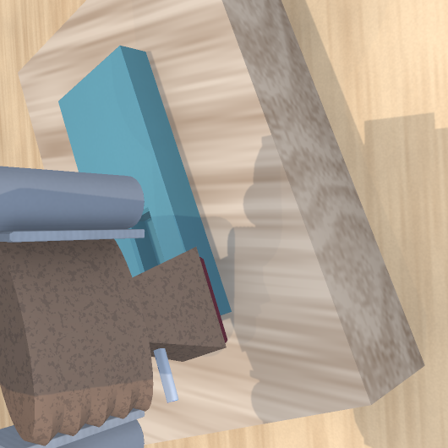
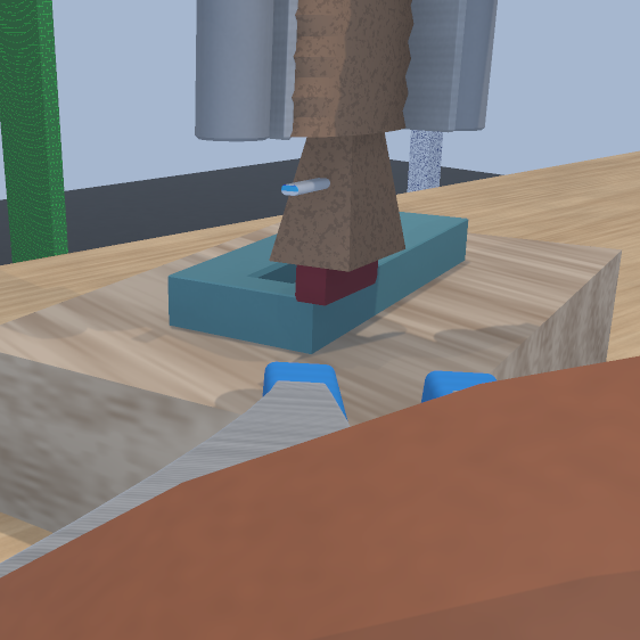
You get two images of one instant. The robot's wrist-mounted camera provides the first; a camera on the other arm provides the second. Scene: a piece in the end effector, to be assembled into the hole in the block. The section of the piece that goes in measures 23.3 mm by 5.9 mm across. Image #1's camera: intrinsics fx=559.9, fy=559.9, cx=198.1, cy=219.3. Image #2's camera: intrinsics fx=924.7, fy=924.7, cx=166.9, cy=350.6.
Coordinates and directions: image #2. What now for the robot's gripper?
Tilt the piece's rear end 3° toward the camera, pivoting on its tip. Shift the piece 7.1 mm left and 23.4 mm away from the camera. Then push it straight in.
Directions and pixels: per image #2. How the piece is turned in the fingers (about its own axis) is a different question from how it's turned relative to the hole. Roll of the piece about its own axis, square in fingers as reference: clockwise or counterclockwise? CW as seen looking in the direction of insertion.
counterclockwise
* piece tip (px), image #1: [207, 301]
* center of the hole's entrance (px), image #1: [149, 259]
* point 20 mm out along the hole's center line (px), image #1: [95, 267]
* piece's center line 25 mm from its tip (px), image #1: [137, 313]
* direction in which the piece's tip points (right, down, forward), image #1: [0.67, 0.00, 0.74]
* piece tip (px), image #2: [337, 292]
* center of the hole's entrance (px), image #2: [302, 264]
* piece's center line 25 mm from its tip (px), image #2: [345, 158]
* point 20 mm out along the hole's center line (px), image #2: [304, 170]
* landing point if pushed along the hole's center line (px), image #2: [337, 296]
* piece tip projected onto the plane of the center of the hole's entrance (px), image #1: [209, 301]
